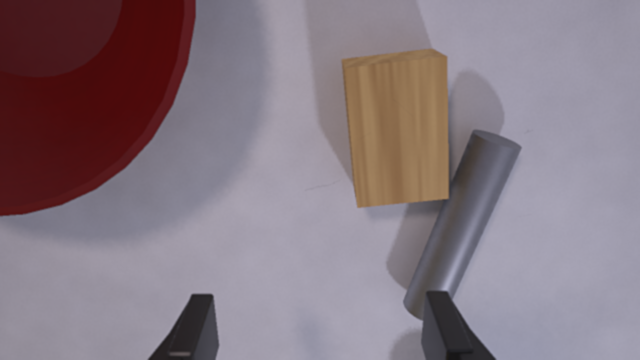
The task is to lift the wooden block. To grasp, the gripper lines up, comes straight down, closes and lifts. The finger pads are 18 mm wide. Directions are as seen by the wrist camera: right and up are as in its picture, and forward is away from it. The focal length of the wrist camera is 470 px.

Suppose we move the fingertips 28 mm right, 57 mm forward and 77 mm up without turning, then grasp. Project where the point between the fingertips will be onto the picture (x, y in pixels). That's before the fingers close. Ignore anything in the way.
(386, 98)

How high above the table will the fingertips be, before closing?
9 mm

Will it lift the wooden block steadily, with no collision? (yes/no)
yes

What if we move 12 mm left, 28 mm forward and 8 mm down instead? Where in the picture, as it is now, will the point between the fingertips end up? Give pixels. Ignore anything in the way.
(287, 318)

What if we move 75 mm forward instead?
(319, 271)
